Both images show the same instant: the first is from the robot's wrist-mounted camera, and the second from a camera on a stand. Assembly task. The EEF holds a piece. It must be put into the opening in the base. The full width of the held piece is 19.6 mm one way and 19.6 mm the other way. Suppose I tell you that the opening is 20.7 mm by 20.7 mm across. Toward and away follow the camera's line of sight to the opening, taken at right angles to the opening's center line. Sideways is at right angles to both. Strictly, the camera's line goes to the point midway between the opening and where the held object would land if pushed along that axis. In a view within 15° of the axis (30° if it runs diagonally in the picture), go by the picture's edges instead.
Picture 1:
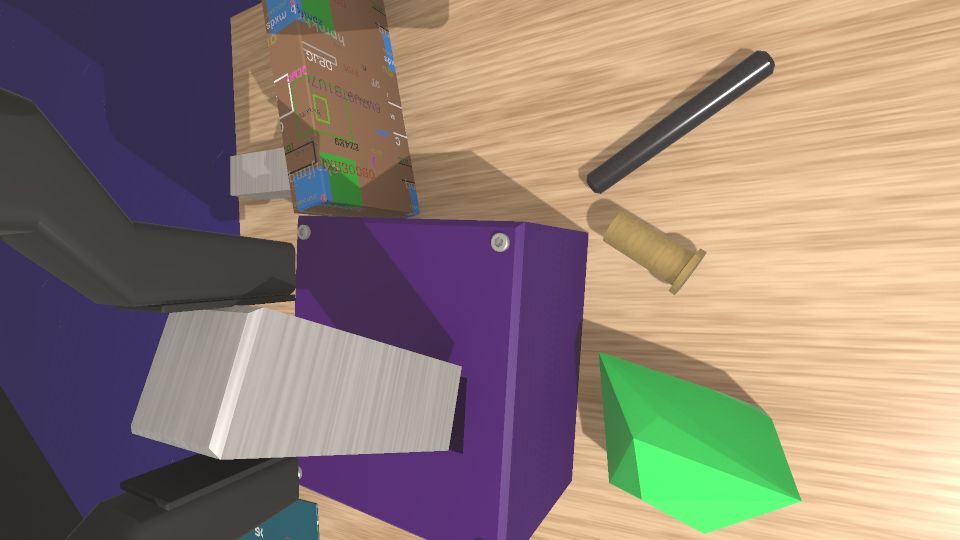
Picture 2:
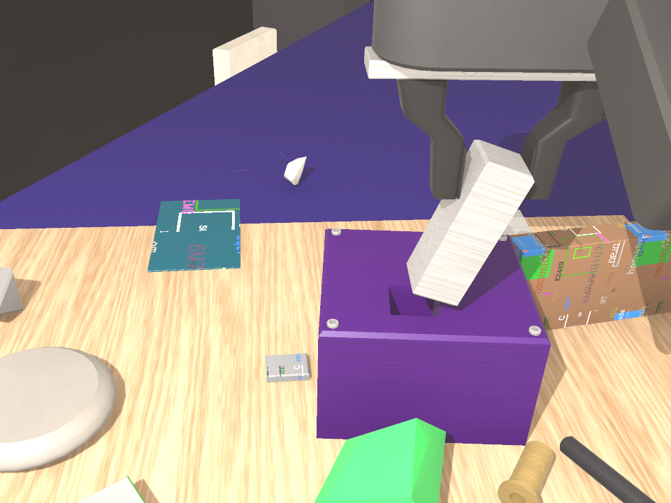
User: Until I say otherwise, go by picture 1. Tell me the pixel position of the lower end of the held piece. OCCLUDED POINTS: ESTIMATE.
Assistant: [423, 402]

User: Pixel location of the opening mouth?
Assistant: [432, 407]

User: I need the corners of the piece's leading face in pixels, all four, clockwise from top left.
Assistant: [402, 364], [458, 371], [447, 444], [389, 432]

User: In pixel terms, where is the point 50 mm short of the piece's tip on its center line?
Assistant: [260, 380]

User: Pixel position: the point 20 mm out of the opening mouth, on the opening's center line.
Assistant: [384, 431]

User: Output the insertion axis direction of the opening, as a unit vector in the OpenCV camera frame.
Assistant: [0.48, -0.02, 0.88]

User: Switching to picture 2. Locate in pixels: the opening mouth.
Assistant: [414, 300]

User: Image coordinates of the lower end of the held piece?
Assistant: [430, 286]

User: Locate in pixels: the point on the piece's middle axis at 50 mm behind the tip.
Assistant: [489, 185]

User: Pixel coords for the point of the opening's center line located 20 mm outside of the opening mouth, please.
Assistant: [418, 260]

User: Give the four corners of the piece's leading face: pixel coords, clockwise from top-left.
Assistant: [408, 268], [445, 279], [452, 305], [413, 294]

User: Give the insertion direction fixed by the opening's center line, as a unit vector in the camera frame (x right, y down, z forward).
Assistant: [-0.03, 0.84, 0.54]

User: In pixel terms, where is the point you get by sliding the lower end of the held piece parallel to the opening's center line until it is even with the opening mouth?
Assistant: [427, 306]

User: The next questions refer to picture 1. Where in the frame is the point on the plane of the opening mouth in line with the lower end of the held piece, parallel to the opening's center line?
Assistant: [445, 391]

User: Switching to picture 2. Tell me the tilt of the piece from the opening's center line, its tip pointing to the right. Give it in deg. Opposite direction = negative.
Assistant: -20

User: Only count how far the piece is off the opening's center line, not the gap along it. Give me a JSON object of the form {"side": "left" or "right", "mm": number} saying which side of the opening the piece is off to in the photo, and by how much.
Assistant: {"side": "right", "mm": 5.8}

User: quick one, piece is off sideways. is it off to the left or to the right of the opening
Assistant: to the right

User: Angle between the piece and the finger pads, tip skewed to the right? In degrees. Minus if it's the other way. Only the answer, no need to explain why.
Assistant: -20

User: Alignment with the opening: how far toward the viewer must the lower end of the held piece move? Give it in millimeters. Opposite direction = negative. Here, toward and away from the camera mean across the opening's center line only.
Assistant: -3.2

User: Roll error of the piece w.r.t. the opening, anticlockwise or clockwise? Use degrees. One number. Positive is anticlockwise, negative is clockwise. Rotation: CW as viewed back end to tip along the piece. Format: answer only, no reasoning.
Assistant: 4

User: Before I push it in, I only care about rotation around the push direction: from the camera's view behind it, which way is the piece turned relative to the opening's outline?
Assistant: Counterclockwise

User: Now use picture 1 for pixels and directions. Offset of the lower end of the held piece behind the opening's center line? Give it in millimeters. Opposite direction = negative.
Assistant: -6.2

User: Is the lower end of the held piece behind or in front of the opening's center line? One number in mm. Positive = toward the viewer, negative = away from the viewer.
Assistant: 6.2
